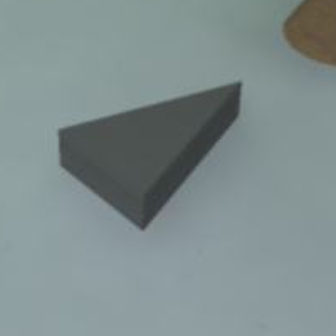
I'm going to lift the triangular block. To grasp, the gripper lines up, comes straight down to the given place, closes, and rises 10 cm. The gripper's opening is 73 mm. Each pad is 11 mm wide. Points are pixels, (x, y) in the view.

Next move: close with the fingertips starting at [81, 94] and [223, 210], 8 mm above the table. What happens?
It's held firmly, and lifts cleanly.
